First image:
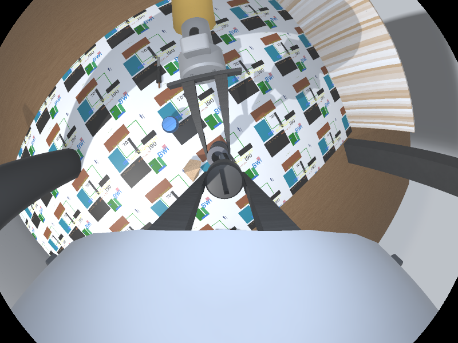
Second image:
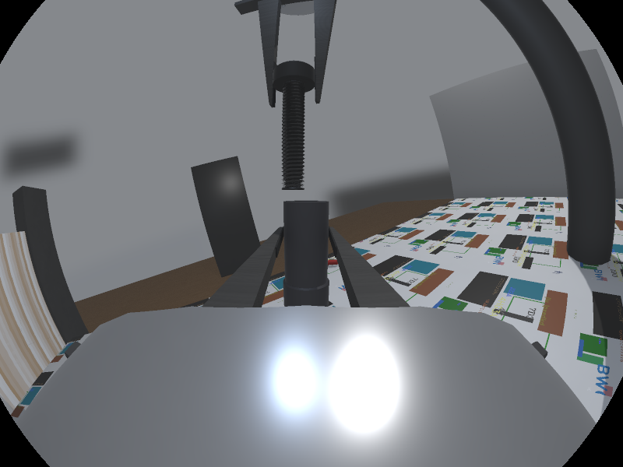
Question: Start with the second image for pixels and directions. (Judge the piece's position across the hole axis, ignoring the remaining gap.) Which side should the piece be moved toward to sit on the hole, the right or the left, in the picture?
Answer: right
